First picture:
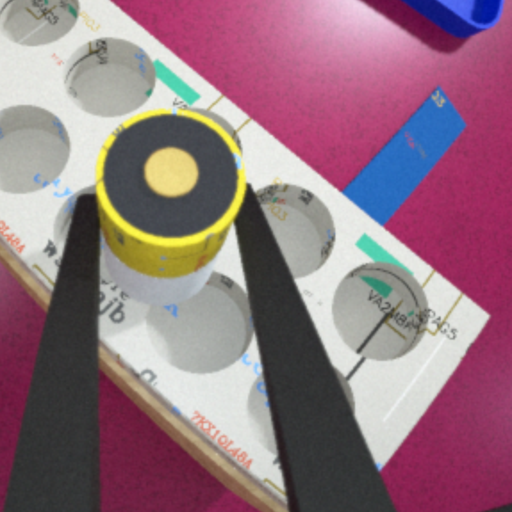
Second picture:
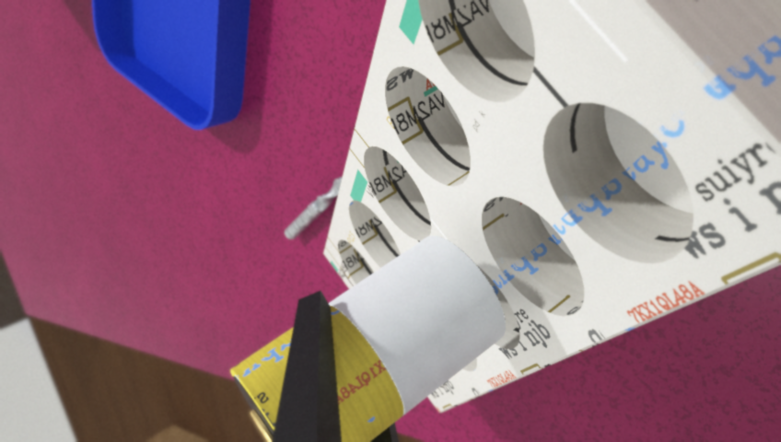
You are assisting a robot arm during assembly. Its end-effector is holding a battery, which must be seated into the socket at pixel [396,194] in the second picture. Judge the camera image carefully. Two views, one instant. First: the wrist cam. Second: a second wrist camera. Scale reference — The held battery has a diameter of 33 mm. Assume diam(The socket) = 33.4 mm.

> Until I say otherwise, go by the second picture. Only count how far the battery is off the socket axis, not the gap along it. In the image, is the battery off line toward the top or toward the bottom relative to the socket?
Toward the bottom
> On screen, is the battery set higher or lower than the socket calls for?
lower
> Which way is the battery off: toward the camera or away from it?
Toward the camera, 24.2 mm.
